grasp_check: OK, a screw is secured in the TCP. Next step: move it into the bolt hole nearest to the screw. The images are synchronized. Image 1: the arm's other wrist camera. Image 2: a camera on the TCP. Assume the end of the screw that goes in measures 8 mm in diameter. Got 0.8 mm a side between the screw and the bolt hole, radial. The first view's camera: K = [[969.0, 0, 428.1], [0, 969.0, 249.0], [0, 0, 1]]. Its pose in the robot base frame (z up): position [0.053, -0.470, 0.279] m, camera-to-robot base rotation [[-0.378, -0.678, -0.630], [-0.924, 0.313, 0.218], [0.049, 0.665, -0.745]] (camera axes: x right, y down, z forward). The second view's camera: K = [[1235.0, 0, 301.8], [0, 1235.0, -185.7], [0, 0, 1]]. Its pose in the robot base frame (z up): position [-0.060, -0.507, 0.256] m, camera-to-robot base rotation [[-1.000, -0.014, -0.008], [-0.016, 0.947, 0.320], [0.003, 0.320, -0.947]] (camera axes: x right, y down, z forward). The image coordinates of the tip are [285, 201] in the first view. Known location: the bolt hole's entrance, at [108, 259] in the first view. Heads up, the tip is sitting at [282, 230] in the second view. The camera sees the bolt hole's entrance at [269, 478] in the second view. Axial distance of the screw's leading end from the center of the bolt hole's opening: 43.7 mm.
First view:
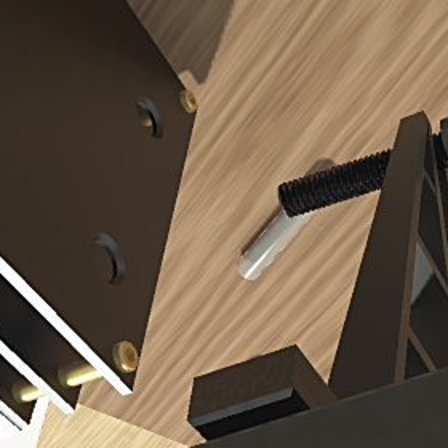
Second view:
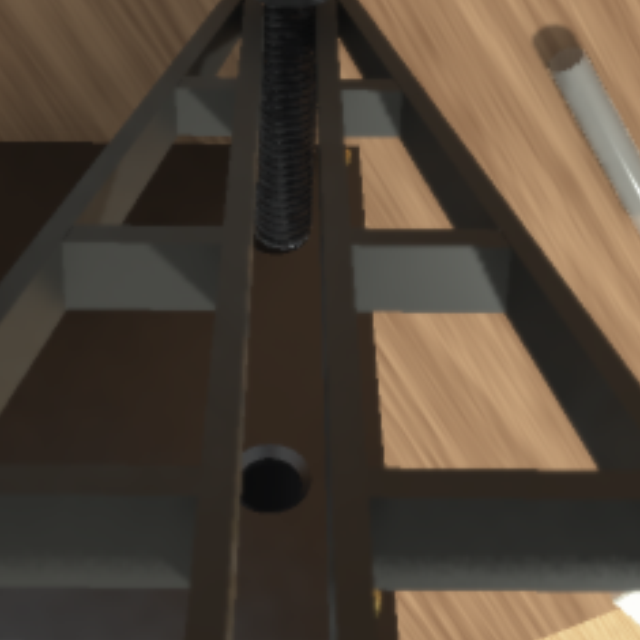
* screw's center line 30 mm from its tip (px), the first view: [414, 159]
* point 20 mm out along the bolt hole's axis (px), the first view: [186, 230]
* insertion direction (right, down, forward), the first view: [-0.92, 0.31, 0.22]
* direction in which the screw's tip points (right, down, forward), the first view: [-0.93, 0.28, 0.23]
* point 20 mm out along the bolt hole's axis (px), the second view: [270, 369]
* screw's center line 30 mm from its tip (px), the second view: [289, 39]
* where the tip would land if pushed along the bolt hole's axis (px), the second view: [279, 478]
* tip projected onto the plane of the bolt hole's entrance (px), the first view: [112, 263]

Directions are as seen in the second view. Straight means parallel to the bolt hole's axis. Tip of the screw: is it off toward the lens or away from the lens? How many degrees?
Away from the lens, 2°

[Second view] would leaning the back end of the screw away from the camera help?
yes

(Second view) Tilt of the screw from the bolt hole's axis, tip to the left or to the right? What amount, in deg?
left, 1 deg

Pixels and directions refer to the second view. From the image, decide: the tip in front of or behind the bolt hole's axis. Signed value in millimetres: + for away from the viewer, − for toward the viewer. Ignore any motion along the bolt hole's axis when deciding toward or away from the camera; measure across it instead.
-0.1

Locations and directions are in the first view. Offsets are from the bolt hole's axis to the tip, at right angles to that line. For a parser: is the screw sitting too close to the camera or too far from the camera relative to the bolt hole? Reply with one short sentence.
It is too far from the camera.

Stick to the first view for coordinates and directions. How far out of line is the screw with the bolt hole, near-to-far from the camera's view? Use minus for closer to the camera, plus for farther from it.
+0.7 mm

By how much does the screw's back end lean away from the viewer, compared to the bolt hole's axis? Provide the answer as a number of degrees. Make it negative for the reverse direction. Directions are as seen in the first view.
-1
